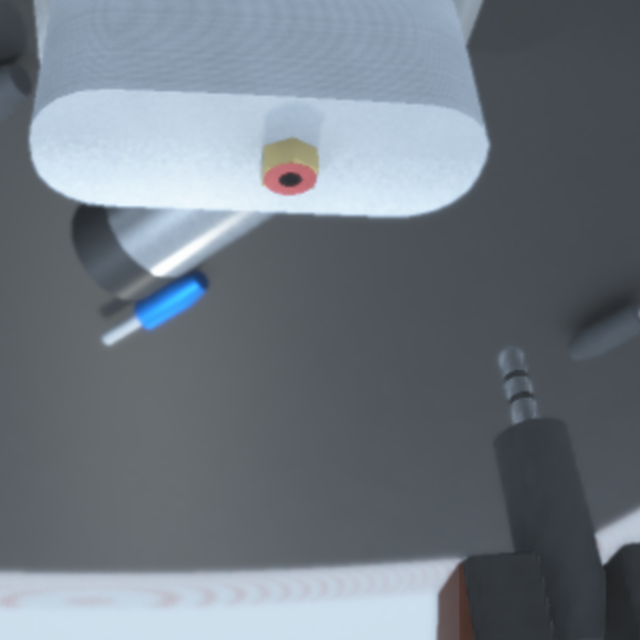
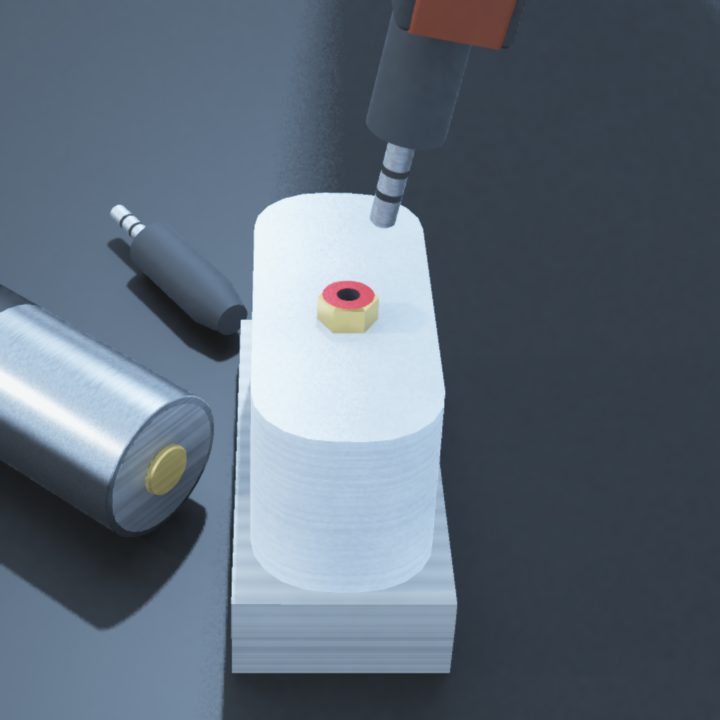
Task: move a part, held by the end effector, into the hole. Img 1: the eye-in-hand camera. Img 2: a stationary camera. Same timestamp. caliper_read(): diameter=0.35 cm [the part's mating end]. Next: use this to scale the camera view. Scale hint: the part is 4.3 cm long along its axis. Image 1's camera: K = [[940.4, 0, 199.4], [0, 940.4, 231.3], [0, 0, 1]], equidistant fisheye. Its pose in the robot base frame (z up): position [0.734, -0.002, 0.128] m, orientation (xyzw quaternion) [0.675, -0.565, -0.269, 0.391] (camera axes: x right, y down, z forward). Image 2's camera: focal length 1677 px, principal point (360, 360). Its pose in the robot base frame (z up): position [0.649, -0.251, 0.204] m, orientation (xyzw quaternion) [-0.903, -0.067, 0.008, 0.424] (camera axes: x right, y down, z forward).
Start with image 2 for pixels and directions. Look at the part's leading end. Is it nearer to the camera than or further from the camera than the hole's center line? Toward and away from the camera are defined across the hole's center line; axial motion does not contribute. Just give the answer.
nearer
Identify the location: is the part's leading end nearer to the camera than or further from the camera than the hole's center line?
nearer
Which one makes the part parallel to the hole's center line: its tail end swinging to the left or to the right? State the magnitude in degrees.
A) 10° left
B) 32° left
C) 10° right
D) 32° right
A
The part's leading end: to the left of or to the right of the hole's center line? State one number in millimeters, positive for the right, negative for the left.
4
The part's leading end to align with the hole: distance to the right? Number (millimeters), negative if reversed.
-4
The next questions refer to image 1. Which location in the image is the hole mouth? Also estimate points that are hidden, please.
(290, 179)
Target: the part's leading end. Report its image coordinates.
(509, 352)
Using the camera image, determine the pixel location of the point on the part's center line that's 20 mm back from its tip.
(540, 478)
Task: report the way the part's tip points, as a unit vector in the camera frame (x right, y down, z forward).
[-0.01, -0.72, 0.69]
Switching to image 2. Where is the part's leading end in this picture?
(381, 223)
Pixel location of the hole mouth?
(348, 294)
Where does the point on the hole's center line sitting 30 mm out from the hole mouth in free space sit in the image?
(355, 120)
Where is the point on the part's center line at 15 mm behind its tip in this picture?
(407, 122)
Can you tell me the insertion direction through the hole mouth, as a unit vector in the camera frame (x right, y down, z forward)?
[-0.04, 0.82, 0.57]
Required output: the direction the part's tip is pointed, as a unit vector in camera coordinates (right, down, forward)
[-0.21, 0.80, 0.56]
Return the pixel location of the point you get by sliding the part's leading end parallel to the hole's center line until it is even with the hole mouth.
(371, 407)
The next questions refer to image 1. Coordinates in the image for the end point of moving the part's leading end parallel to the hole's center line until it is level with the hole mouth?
(477, 179)
